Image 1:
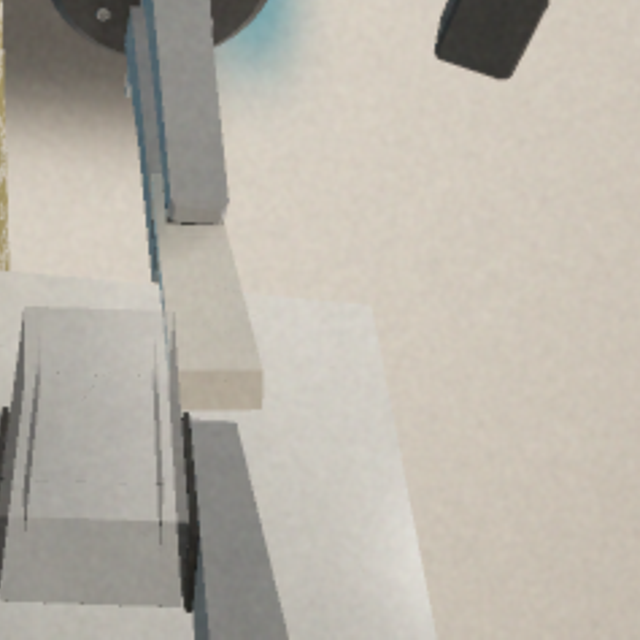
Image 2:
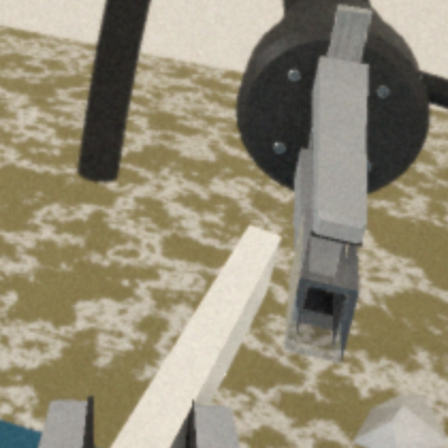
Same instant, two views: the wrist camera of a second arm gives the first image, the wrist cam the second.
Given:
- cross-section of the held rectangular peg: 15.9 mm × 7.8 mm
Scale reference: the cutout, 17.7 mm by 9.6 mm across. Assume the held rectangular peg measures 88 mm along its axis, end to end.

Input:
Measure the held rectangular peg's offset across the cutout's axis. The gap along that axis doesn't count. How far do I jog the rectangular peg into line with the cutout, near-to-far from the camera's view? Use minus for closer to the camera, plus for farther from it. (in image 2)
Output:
+23 mm

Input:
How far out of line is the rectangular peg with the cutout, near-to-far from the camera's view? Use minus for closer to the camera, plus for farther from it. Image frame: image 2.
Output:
-23 mm

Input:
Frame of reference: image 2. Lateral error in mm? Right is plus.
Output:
-16 mm

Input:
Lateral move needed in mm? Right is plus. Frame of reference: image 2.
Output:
16 mm

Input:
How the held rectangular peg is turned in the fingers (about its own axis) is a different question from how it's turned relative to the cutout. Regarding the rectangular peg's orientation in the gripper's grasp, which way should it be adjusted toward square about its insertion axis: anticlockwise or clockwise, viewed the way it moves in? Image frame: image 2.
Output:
Anticlockwise

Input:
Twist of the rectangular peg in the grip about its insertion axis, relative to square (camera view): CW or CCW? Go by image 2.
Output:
CW

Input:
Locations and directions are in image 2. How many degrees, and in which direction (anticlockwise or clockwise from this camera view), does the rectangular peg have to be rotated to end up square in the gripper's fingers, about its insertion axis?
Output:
8.6°, anticlockwise

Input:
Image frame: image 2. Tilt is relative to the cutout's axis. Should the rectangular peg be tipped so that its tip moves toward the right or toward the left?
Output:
Its tip should move toward the left.

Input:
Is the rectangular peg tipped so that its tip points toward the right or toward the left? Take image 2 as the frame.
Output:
Its tip points toward the right.
